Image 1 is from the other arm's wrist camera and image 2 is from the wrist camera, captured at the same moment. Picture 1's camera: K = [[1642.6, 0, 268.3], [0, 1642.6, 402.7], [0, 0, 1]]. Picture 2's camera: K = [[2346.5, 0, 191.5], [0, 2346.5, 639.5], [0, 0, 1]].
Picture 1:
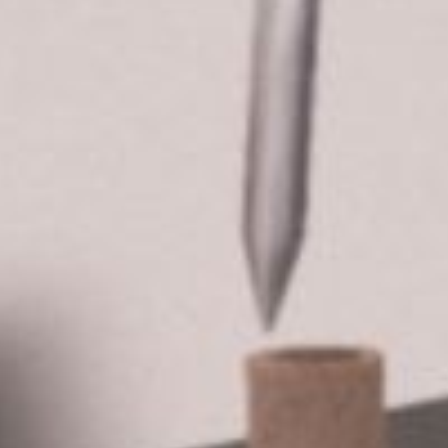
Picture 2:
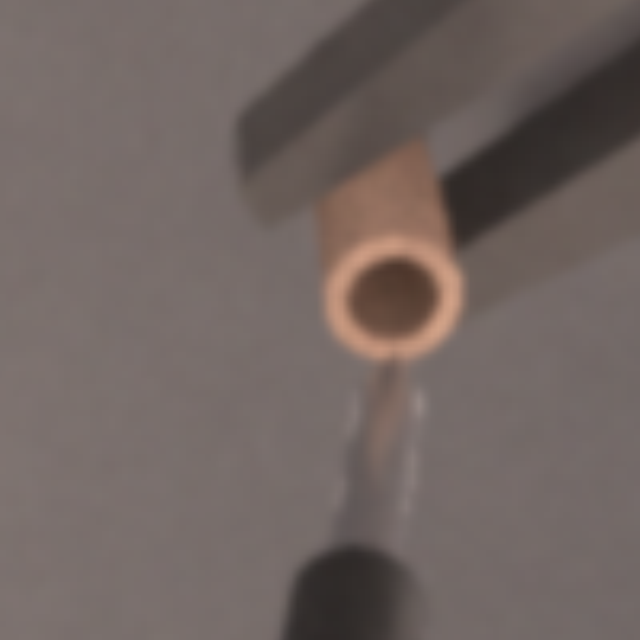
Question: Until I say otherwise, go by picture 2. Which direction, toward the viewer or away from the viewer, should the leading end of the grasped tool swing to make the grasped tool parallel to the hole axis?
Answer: Toward
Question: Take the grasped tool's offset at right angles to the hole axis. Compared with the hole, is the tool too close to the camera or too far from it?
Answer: Too far
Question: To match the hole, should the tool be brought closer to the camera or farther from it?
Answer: Closer
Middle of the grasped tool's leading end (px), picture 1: (266, 334)
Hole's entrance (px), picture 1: (314, 355)
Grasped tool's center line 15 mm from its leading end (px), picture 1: (278, 155)
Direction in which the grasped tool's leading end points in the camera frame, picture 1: [-0.06, 0.99, 0.08]
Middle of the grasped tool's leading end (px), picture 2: (396, 354)
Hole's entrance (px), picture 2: (393, 299)
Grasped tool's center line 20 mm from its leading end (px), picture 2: (378, 469)
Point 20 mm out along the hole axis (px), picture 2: (413, 413)
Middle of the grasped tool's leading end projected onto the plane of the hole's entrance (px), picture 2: (394, 346)
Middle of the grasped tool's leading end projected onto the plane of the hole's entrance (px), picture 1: (267, 352)
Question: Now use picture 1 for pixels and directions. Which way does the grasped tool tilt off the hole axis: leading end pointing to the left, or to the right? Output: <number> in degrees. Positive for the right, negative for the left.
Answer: -5
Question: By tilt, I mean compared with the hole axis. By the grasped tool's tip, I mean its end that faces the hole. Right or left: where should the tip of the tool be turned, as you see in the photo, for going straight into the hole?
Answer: right
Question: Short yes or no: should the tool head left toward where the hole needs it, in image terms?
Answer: No
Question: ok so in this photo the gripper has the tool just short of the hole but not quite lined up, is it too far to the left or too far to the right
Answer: too far to the left
